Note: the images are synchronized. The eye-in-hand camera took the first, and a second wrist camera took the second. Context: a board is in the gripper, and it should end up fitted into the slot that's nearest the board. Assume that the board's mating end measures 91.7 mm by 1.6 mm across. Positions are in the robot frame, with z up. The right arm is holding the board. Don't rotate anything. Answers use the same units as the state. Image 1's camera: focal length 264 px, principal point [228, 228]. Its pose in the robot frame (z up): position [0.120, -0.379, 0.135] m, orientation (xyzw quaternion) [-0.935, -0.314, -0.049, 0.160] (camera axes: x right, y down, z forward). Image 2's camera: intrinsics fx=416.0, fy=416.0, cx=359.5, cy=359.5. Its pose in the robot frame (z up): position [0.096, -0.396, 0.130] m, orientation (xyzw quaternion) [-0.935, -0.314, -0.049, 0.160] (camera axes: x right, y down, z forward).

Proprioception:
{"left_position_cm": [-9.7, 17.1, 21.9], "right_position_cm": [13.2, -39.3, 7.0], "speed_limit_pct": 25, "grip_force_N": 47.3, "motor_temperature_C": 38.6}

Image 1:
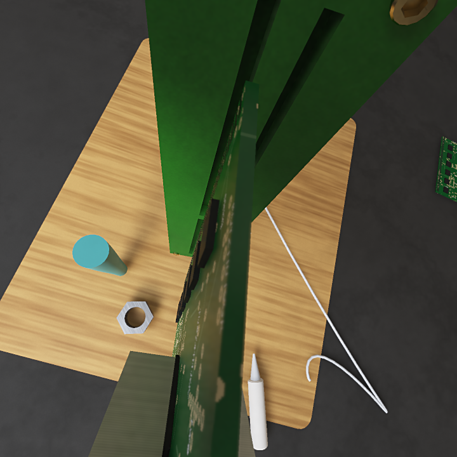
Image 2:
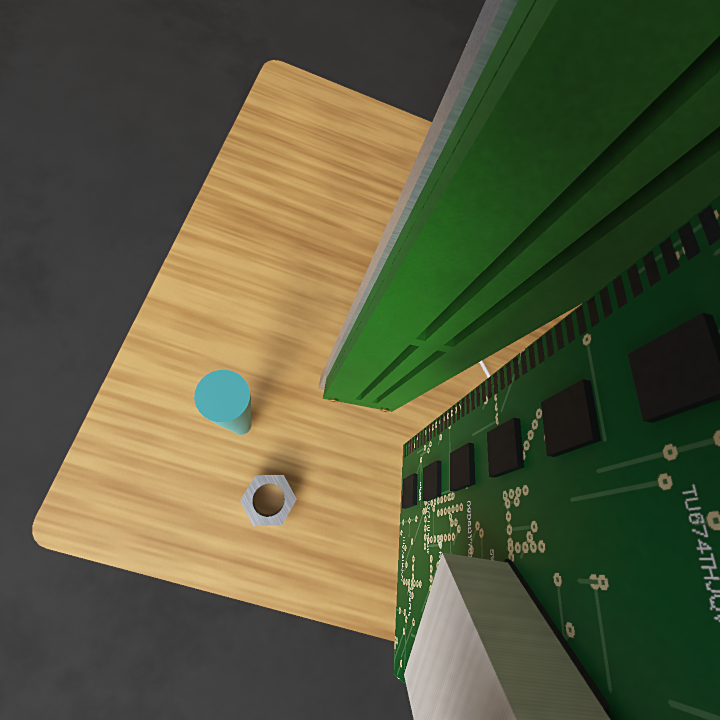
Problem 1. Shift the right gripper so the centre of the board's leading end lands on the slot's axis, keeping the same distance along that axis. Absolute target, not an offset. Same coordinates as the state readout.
[13.3, -39.3, 6.9]
